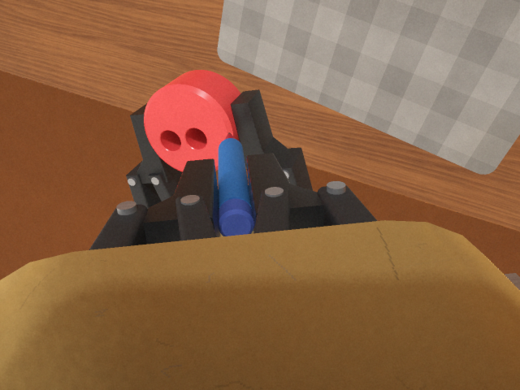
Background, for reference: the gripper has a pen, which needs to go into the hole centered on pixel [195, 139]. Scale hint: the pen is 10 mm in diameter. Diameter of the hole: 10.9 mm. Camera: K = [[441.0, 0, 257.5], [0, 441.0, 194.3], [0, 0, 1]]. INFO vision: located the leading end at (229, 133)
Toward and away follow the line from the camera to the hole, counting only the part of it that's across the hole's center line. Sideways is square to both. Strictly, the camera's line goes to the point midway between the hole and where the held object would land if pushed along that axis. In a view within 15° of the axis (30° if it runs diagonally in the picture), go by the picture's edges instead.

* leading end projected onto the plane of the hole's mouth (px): (230, 132)

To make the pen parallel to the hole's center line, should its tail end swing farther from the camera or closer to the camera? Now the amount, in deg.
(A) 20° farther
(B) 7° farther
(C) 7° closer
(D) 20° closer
A

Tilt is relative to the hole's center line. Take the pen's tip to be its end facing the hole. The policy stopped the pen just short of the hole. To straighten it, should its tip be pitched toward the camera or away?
Its tip should be pitched toward the camera.

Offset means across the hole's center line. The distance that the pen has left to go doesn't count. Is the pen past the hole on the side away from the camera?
No

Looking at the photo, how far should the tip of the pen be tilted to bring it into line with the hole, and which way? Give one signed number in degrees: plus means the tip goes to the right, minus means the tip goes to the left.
11°

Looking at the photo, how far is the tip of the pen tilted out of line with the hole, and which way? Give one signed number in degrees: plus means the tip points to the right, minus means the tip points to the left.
-11°
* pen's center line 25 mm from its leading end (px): (230, 152)

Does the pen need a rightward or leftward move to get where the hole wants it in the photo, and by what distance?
Leftward, 9.3 mm
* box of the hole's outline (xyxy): [185, 128, 206, 149]
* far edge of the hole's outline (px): (189, 146)
